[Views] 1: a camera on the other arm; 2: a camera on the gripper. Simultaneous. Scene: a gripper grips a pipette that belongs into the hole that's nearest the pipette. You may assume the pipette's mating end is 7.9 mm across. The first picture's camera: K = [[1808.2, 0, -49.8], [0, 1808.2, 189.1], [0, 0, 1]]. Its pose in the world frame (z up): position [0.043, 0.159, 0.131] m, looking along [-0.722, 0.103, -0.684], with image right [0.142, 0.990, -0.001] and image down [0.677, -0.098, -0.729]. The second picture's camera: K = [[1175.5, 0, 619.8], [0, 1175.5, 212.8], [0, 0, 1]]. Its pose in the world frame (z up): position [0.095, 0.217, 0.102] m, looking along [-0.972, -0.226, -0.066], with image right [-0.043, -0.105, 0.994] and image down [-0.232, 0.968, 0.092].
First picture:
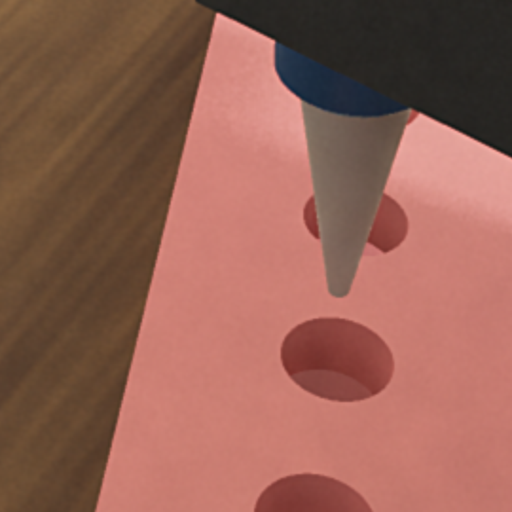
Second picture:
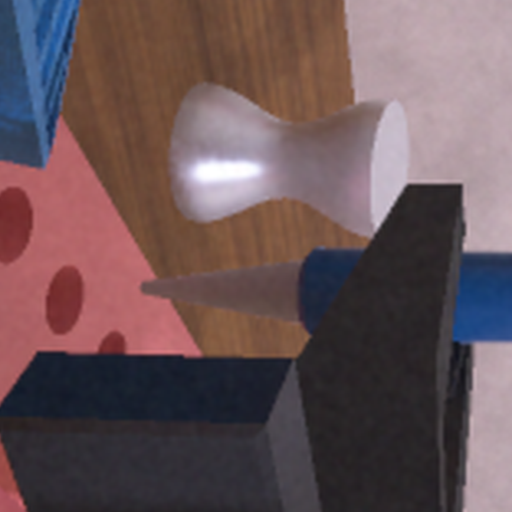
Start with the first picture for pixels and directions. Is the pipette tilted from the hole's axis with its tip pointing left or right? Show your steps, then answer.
Tip at (338, 289)
10 mm back along its center line: (348, 187)
If it were straight, that would be at (360, 188)
The difference has a component of 12.0 px left
At about 15.02 px/mm, that's 12.0 / 15.02 = 0.8 mm
Its back end leans asin(0.8 / 10) = 5° that way, so its tip points right
So: Right
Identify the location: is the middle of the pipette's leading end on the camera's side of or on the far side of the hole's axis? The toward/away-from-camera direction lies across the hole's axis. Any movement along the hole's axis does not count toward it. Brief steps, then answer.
The first picture: tip at (338, 289), hole at (337, 358)
The second picture: tip at (142, 287), hole at (65, 300)
Let g be the gap along the axis, d the offset away from the first picture's camera, and s the offset to the right in the first picture
s ≈ -0.9 mm
In the first picture it looks 4.8 mm out along the axis: 0.68 g + 0.73 d = 4.8
In the second picture it looks 8.2 mm out along the axis: 0.88 g + 0.4 d - 0.25 s = 8.2
Solving: g = 10.5 mm, d = -3.2 mm
So: Camera's side
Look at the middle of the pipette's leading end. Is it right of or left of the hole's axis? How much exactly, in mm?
Left, 0.9 mm
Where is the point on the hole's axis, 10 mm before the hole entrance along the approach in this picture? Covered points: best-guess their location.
(357, 267)
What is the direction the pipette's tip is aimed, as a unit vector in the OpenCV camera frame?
[0.08, 0.74, 0.67]
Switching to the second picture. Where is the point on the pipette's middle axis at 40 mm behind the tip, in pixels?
(475, 296)
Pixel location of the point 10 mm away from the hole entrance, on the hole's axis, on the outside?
(144, 308)
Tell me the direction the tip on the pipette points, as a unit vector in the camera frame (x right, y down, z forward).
[-1.00, -0.03, 0.02]
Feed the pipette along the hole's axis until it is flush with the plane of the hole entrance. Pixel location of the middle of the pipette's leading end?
(59, 279)
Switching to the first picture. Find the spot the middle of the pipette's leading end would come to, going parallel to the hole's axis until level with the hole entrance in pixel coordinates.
(318, 384)
